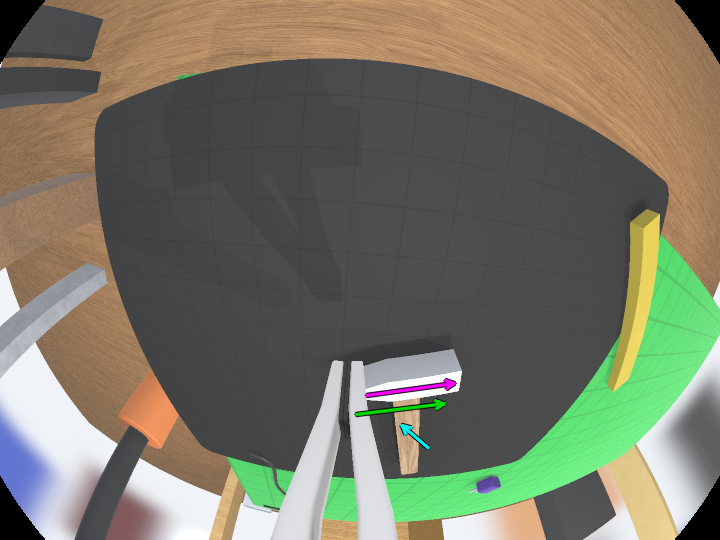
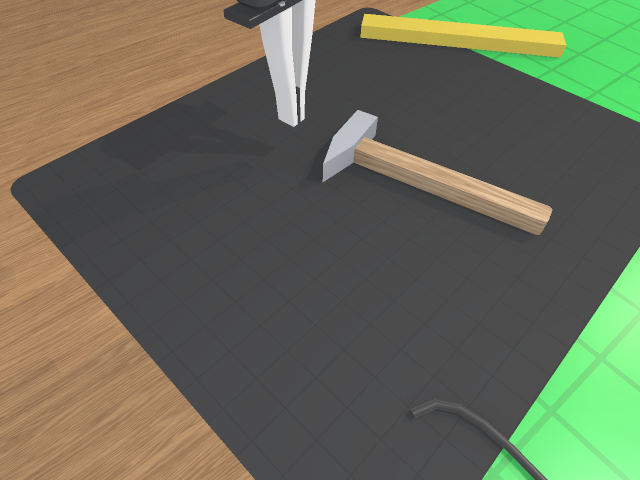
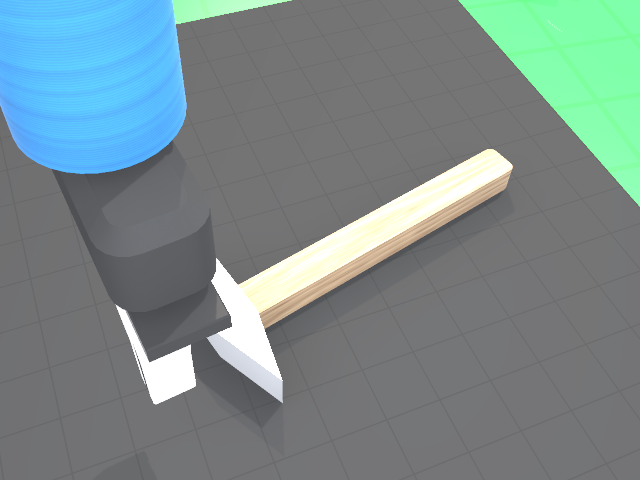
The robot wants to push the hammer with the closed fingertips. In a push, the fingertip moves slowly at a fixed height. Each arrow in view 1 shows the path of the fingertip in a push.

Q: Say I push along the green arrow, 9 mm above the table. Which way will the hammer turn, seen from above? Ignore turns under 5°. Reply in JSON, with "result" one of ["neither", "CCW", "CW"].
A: {"result": "CCW"}
